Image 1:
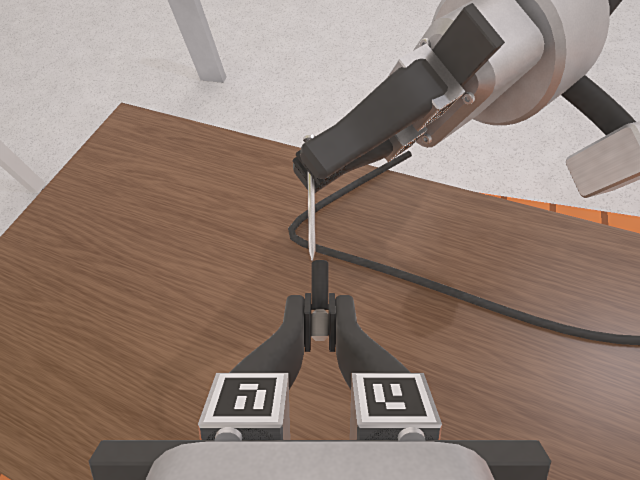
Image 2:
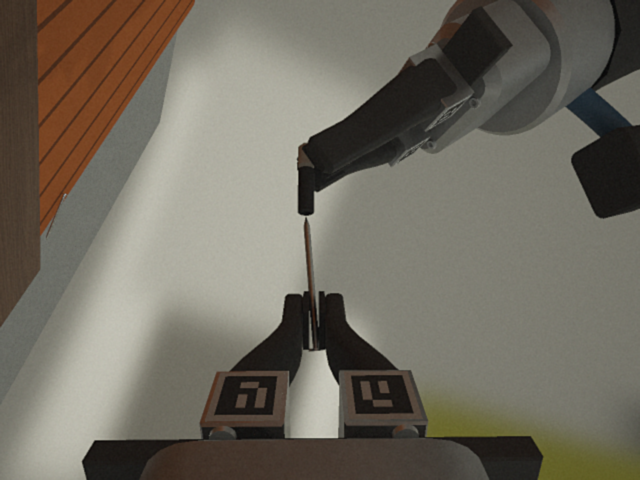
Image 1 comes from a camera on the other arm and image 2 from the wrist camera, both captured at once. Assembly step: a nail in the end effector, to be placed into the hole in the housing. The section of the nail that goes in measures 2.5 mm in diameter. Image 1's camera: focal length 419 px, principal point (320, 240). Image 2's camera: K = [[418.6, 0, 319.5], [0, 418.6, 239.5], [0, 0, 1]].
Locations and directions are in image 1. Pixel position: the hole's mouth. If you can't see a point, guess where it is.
(320, 261)
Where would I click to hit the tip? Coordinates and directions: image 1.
(312, 260)
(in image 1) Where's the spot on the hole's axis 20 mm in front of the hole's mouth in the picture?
(320, 211)
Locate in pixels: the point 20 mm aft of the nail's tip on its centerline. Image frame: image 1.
(311, 208)
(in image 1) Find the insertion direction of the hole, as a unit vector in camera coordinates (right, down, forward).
[0.00, 0.96, -0.28]
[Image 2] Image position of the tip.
(305, 216)
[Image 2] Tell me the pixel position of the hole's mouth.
(305, 213)
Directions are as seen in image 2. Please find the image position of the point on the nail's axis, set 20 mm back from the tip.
(310, 268)
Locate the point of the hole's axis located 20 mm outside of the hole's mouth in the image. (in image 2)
(305, 265)
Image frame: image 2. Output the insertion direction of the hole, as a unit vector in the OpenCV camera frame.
[-0.01, -0.95, 0.31]
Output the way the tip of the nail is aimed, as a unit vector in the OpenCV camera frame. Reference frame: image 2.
[-0.08, -0.96, 0.27]
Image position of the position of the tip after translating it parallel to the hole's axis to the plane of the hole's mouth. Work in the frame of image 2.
(305, 216)
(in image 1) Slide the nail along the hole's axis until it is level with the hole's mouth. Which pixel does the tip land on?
(312, 261)
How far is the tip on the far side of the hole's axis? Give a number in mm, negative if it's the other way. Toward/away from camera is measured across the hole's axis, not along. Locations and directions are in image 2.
2.9
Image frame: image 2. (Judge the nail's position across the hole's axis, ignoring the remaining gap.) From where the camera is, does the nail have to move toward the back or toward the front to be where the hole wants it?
front
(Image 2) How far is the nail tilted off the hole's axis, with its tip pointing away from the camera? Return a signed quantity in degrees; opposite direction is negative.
-2
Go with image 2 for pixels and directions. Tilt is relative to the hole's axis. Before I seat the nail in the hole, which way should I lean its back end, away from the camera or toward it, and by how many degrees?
Toward the camera, by 2 degrees.
